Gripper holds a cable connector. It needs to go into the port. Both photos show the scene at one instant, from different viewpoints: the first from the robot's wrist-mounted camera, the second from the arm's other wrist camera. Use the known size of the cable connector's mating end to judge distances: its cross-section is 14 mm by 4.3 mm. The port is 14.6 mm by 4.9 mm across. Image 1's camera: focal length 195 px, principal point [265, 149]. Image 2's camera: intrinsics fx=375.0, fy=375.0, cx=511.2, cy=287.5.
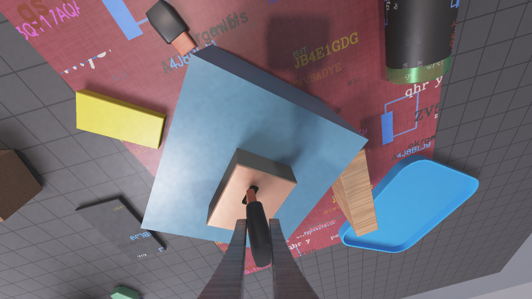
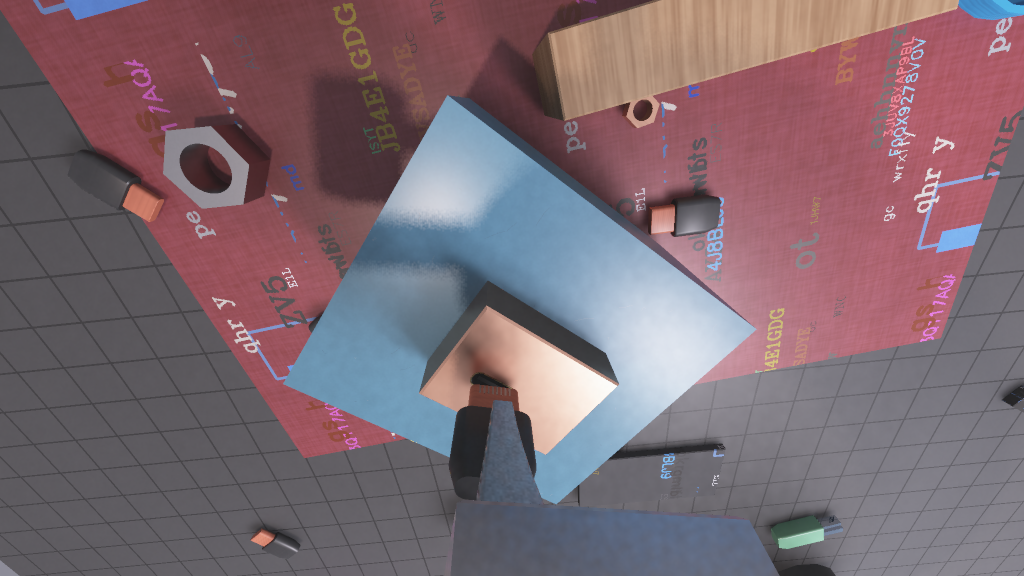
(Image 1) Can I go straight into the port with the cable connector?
Not yet. Tilt the cable connector's back end 6° left, pivoting on its tip. Turn it 26° clockwise, as seen from its back end. Then push it straight in.
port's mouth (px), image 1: [249, 195]
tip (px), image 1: [250, 198]
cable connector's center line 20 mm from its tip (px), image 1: [257, 228]
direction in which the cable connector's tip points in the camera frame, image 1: [-0.23, -0.49, 0.84]
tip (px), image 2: [493, 392]
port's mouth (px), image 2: [493, 387]
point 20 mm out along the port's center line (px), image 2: [493, 442]
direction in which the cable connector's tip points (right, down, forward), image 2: [-0.04, -0.35, 0.94]
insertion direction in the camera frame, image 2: [-0.04, -0.44, 0.90]
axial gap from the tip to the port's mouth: 2.2 mm
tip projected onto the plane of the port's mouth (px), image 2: [493, 387]
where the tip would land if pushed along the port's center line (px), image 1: [250, 195]
